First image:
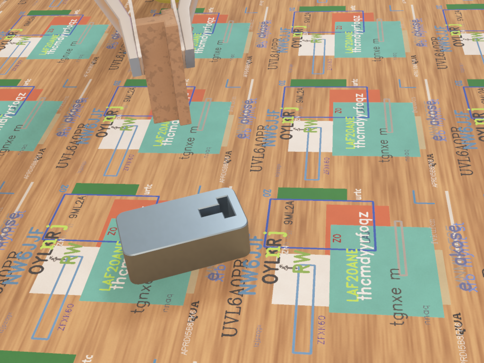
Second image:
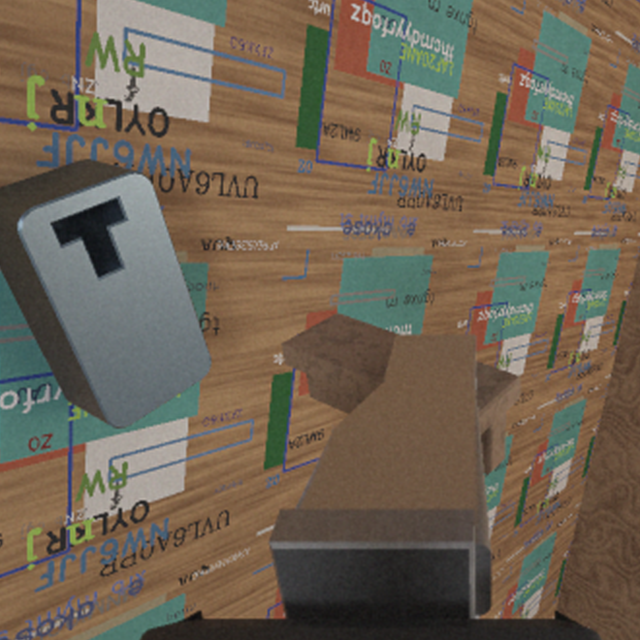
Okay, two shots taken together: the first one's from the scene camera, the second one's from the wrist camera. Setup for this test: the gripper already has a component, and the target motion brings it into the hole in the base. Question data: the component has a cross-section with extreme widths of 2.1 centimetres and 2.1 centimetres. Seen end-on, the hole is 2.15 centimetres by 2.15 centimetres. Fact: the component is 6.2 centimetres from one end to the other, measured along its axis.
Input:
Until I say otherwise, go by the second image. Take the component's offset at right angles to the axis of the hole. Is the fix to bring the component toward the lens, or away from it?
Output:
Toward the lens, 19.0 mm.

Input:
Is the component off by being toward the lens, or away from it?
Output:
Away from the lens, 19.0 mm.

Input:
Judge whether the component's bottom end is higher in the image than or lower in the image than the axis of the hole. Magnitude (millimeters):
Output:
lower, 9.7 mm

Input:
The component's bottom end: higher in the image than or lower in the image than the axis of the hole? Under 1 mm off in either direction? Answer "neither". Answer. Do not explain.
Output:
lower

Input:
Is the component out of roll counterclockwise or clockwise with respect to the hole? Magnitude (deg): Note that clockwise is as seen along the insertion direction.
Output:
clockwise, 5°

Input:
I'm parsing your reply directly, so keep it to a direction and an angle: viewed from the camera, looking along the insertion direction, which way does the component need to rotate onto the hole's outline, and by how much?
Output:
counterclockwise 5°
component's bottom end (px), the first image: [171, 117]
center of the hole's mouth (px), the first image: [215, 208]
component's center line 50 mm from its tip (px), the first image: [158, 39]
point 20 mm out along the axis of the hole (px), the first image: [212, 185]
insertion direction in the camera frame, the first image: [0.07, 0.78, 0.63]
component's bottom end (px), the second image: [313, 359]
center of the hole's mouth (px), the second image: [99, 242]
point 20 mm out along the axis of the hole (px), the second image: [137, 256]
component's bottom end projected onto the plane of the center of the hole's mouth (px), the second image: [139, 289]
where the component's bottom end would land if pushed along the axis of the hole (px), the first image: [188, 222]
